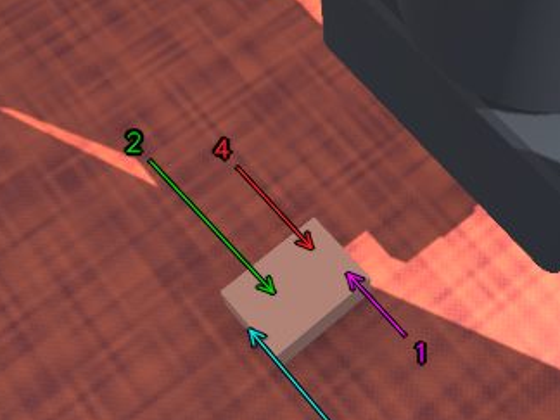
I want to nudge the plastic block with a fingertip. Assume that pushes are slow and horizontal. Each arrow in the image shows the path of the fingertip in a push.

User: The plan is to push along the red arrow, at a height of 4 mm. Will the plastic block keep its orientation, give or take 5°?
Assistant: No.
